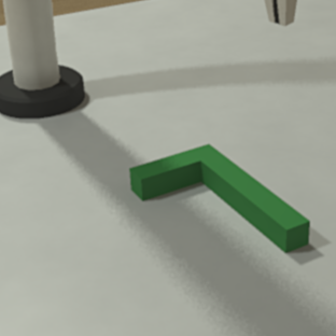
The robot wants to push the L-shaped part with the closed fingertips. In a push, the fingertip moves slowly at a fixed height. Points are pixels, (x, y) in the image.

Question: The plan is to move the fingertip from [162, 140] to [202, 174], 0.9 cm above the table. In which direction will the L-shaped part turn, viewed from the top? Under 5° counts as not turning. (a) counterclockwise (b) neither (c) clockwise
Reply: b
